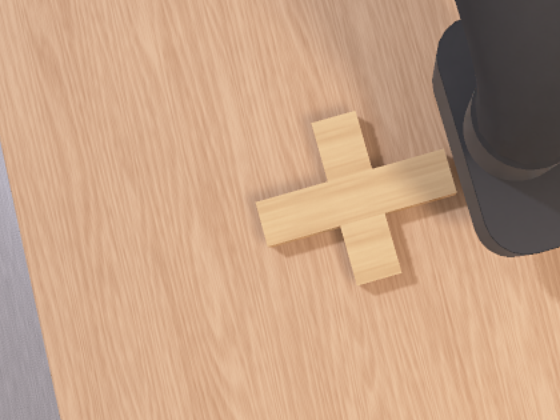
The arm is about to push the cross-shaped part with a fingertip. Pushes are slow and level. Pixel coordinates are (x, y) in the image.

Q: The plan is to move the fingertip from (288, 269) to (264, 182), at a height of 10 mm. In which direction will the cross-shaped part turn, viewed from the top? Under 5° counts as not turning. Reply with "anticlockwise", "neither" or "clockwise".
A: clockwise
